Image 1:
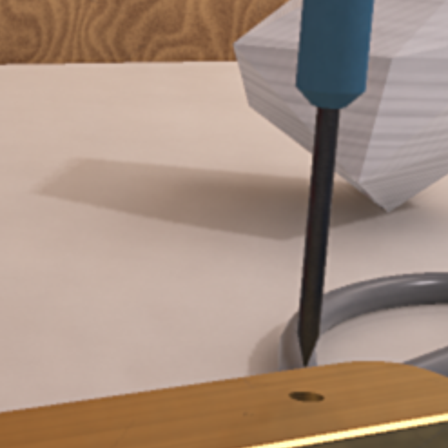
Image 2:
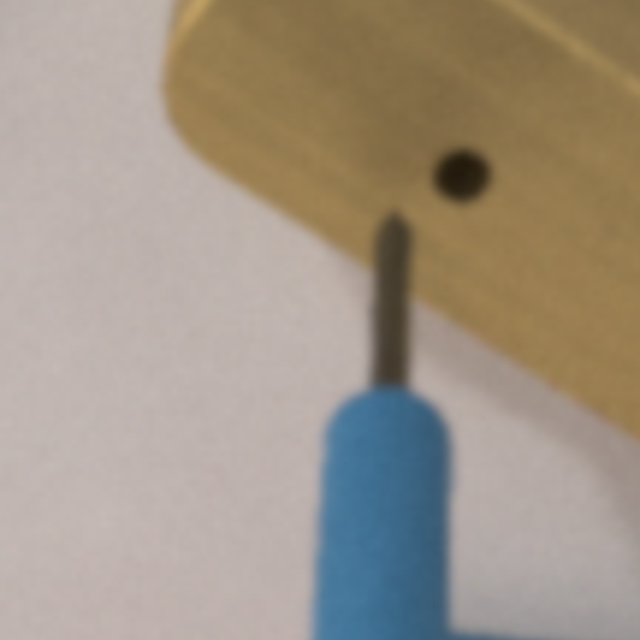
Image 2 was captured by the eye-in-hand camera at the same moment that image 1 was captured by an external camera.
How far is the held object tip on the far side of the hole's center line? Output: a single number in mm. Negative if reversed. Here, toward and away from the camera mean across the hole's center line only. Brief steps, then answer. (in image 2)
Image 2: tip at [395, 210], hole at [462, 176]
Image 1: tip at [305, 366], hole at [306, 396]
Let g be the gap along the axis, d the offset away from image 2's camera, and s the offset to the right in image 2
s ≈ -4.5 mm
In image 2 it looks 2.2 mm out along the axis: 0.42 g + 0.91 d + 0.02 s = 2.2
In image 1 it looks 3.4 mm out along the axis: 0.96 g + 0.06 d - 0.28 s = 3.4
Solving: g = 2.1 mm, d = 1.5 mm
Answer: 1.5
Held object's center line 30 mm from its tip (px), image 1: [328, 106]
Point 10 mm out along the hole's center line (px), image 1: [314, 310]
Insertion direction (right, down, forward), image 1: [-0.05, 0.97, 0.25]
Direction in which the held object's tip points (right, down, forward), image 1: [-0.05, 0.97, 0.25]
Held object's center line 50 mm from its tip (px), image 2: [382, 602]
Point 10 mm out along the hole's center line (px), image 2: [462, 241]
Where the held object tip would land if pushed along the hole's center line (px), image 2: [395, 196]
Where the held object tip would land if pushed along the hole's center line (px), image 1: [303, 384]
